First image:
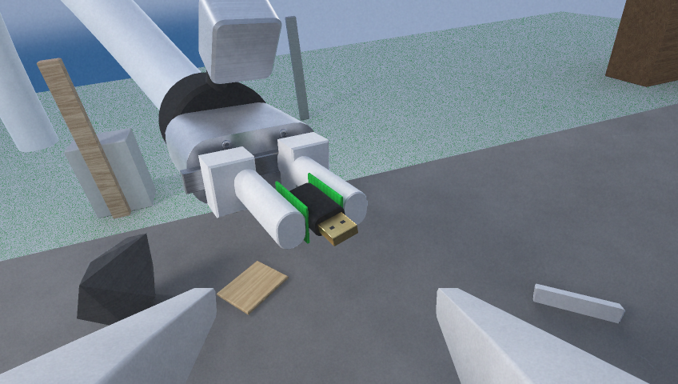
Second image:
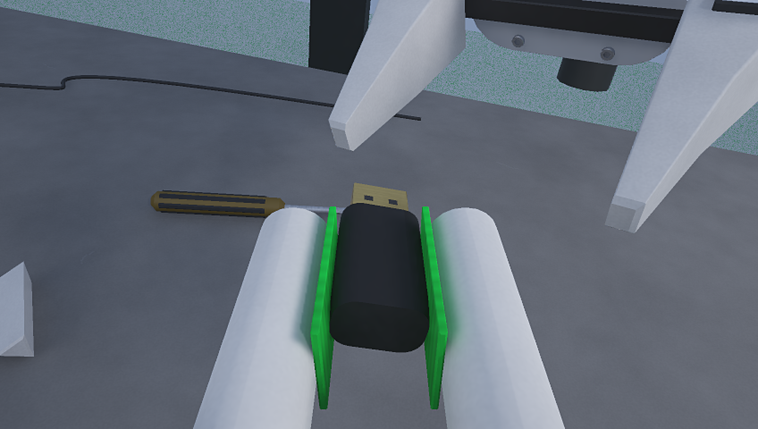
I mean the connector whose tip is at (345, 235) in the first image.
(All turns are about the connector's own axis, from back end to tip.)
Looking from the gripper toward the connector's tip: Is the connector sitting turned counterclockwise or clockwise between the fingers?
clockwise
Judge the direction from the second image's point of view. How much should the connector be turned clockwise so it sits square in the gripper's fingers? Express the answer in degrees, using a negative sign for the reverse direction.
-11
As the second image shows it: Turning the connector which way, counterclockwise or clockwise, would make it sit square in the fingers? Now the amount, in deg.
counterclockwise, 11°
